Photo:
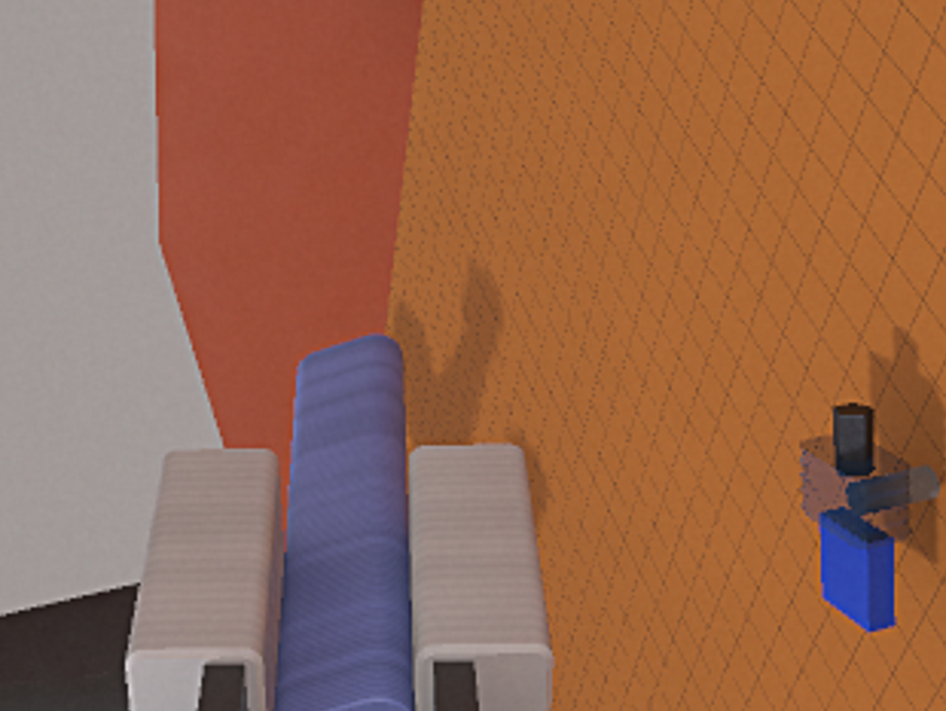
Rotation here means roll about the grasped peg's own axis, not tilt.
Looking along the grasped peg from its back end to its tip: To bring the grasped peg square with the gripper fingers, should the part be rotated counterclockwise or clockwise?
Clockwise
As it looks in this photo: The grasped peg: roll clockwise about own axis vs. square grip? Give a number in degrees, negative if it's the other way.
-19
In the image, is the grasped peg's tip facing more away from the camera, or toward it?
Away
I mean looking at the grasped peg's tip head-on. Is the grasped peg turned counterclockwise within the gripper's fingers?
No
